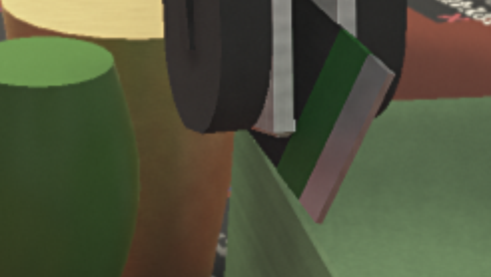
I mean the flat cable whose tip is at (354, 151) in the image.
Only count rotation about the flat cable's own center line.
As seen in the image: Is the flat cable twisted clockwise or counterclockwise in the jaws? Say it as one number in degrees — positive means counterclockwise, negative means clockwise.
-18

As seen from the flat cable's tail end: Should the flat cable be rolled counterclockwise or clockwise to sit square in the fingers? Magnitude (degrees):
clockwise, 18°

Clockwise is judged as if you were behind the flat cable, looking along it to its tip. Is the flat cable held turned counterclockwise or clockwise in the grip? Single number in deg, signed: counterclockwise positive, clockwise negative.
+18
